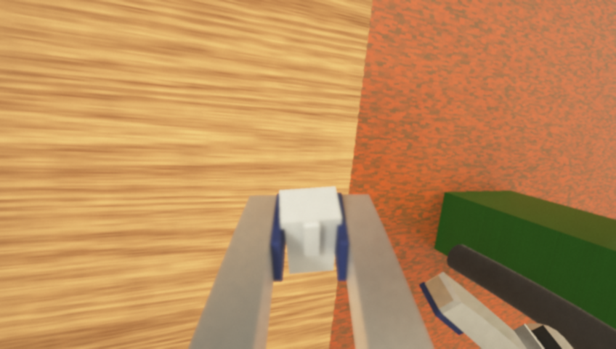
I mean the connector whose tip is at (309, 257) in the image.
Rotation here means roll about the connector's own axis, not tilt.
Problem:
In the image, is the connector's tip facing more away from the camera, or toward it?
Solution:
Away
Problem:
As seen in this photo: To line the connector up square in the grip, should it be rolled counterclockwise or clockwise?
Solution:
Clockwise
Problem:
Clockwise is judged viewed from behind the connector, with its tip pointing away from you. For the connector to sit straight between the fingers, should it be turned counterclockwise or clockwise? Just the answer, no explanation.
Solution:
Clockwise
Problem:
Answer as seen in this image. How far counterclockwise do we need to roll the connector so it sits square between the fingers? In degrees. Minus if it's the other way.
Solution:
-5
